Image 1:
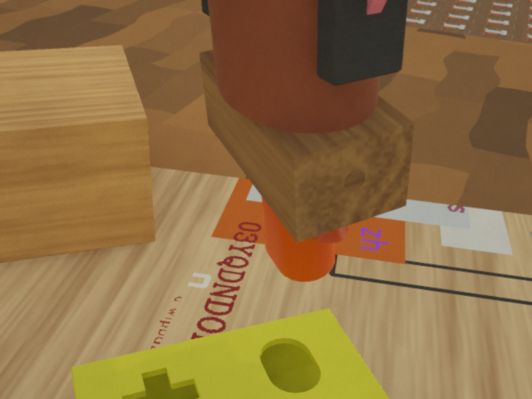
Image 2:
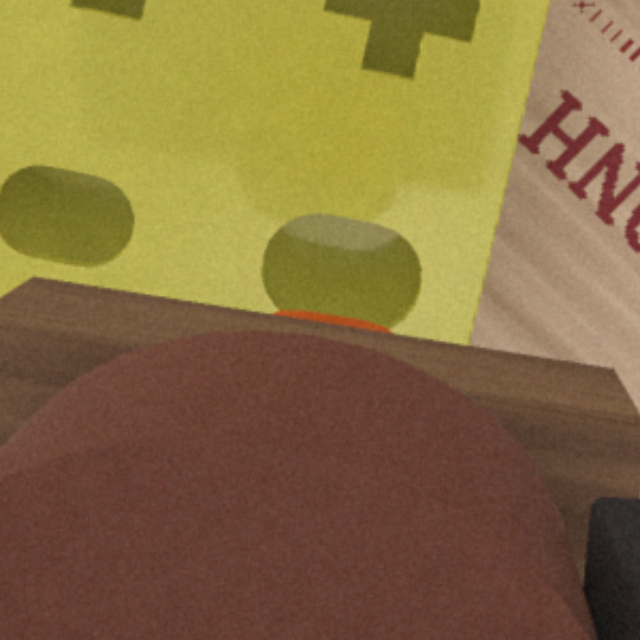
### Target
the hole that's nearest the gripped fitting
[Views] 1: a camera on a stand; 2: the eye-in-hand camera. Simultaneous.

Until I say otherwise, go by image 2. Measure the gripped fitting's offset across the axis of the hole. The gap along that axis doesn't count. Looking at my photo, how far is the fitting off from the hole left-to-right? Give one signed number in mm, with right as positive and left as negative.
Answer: -1.7 mm
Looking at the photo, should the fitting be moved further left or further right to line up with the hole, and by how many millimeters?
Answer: Further right, 1.7 mm
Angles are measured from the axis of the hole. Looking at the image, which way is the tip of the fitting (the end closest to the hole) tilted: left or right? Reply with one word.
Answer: right
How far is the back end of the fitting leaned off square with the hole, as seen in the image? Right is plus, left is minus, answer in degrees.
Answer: -3°
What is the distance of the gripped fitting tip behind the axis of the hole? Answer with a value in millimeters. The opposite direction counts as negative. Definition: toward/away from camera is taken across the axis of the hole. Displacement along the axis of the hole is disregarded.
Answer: -0.8
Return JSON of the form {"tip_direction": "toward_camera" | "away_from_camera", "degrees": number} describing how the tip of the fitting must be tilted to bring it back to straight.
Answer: {"tip_direction": "toward_camera", "degrees": 7}
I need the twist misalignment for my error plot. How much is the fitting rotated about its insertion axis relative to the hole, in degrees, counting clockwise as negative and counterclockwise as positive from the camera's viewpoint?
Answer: 3°
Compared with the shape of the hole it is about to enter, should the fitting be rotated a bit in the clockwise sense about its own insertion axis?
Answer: Yes
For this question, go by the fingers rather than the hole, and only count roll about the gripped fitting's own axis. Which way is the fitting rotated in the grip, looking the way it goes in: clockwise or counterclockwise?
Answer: clockwise
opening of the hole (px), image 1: (289, 364)
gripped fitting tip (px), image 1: (299, 254)
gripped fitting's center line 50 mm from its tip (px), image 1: (295, 102)
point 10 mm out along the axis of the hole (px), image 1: (291, 342)
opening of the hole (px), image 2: (342, 274)
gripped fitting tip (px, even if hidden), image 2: (322, 382)
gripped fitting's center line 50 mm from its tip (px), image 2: (284, 525)
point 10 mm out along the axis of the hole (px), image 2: (341, 294)
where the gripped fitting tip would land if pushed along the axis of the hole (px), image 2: (331, 268)
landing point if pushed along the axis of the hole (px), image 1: (290, 368)
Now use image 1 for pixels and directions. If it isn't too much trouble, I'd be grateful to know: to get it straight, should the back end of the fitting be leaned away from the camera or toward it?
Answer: Away
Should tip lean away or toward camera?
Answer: toward
